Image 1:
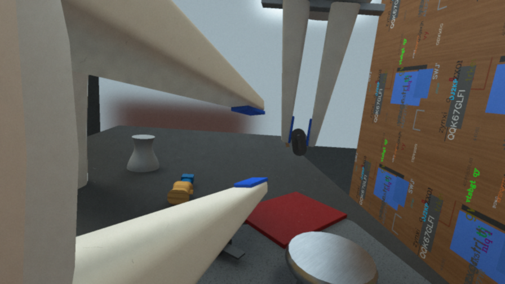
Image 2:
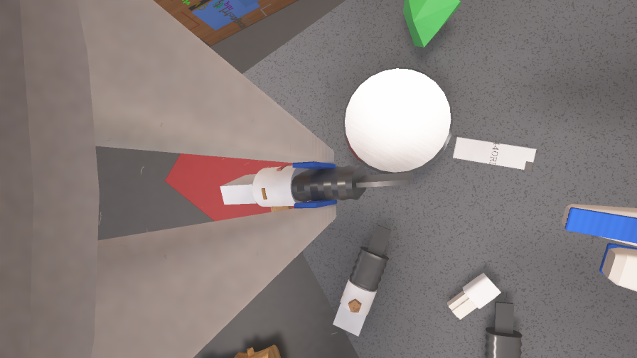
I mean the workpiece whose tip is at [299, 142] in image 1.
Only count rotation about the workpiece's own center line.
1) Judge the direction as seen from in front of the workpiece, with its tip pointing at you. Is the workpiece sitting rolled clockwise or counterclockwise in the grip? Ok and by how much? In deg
Counterclockwise, 16 deg
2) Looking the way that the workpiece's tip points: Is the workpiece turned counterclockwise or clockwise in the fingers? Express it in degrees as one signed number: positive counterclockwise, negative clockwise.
-16
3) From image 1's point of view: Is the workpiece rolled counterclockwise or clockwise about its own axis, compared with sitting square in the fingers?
Counterclockwise
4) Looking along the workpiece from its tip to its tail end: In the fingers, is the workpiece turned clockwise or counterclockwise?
Counterclockwise
